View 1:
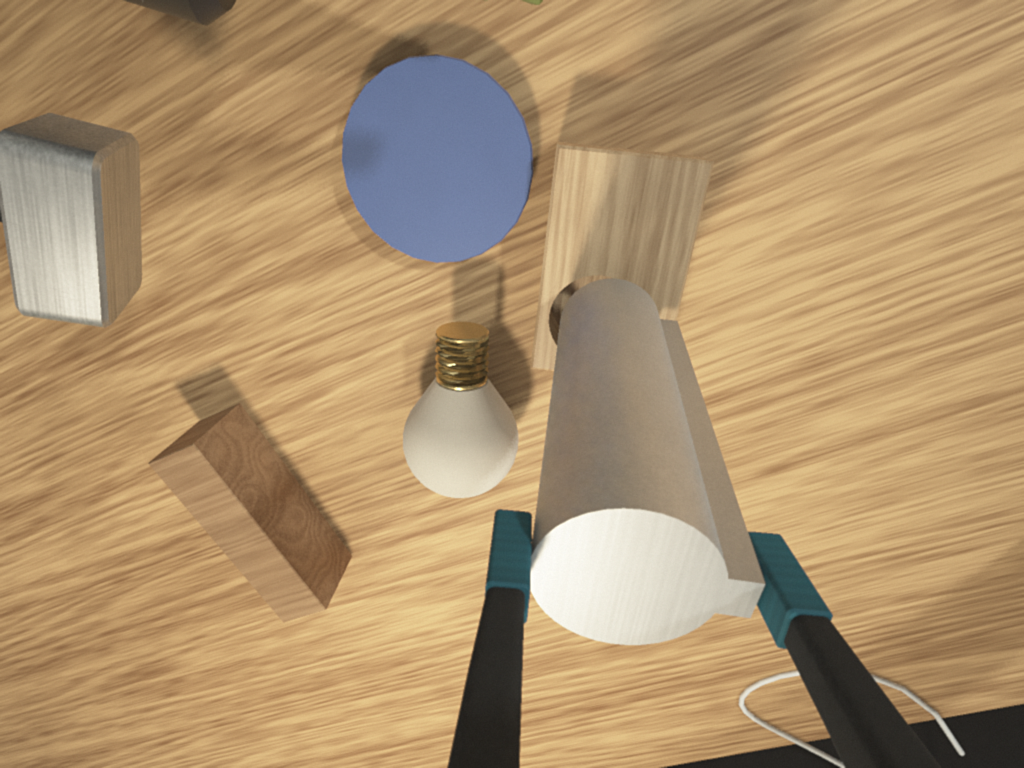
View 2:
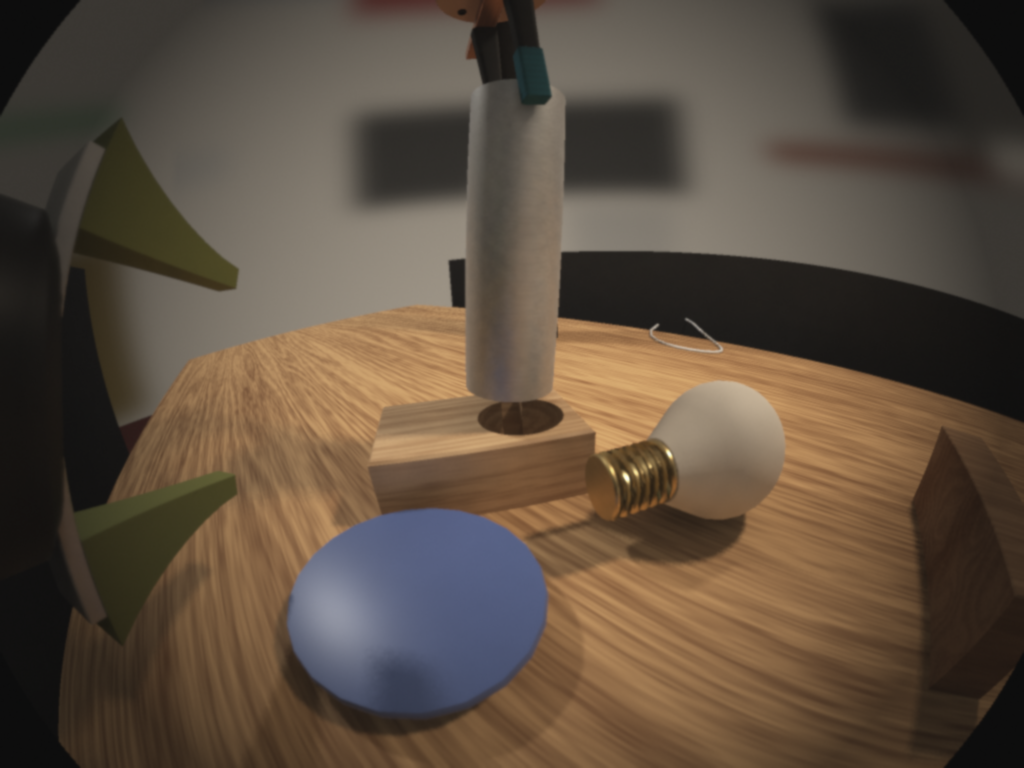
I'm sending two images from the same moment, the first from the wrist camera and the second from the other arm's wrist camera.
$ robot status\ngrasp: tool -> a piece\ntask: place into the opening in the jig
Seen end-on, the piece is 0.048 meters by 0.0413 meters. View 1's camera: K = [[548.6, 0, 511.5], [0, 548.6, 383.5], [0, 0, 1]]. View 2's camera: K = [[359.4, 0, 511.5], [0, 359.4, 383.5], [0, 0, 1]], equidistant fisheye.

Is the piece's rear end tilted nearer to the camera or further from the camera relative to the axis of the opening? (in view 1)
Further
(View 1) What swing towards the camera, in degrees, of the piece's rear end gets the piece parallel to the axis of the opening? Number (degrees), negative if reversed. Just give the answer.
4
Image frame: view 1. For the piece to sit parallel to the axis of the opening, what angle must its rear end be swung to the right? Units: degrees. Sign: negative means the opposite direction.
3
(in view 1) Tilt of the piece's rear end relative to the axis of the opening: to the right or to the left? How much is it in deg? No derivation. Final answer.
3° left
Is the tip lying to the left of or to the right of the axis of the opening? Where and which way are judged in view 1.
Right
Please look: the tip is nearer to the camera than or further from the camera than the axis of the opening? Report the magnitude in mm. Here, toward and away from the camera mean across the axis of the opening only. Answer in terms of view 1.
1.8 mm nearer
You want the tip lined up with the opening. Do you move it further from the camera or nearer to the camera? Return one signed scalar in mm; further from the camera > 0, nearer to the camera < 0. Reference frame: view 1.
1.8
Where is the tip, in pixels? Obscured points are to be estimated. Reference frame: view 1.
(609, 325)
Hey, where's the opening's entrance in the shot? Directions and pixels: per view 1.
(594, 320)
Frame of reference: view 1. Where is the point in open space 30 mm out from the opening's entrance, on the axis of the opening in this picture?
(598, 345)
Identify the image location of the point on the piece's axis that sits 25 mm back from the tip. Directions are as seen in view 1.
(610, 351)
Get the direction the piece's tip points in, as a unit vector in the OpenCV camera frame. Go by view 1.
[0.13, -0.50, 0.86]
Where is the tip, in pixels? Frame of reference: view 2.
(509, 384)
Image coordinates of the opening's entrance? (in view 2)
(520, 415)
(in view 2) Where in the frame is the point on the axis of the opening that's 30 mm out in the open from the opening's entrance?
(517, 354)
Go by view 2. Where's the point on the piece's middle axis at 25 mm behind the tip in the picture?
(510, 333)
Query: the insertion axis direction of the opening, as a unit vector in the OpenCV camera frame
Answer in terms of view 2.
[0.05, 0.94, 0.34]
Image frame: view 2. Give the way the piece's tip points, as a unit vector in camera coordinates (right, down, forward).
[-0.03, 0.93, 0.36]
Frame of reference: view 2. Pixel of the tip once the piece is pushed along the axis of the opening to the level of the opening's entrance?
(511, 412)
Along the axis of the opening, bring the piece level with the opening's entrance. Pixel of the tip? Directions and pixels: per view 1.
(606, 314)
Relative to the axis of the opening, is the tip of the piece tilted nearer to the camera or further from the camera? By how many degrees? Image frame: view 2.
1° further
